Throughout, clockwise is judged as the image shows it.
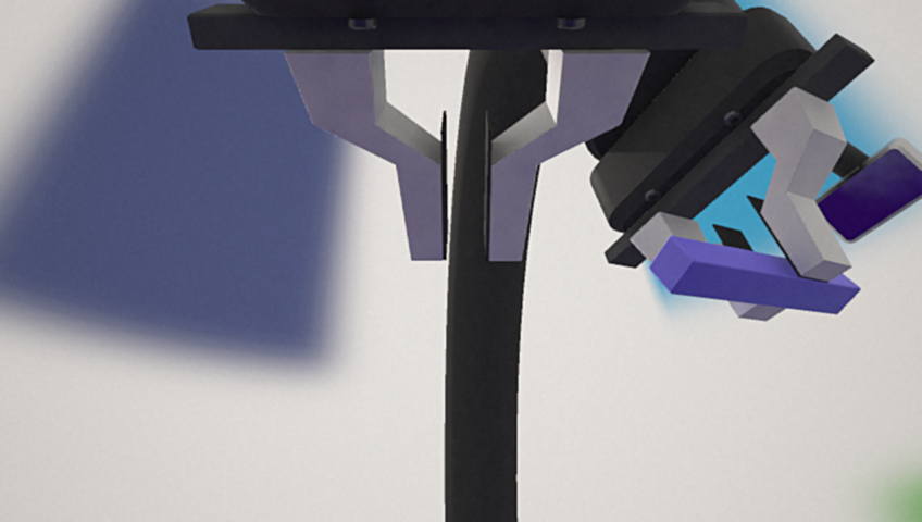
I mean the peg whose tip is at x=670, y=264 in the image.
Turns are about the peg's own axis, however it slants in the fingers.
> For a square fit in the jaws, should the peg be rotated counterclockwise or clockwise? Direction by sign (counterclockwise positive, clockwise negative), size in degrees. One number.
-15
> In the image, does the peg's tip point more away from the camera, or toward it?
toward
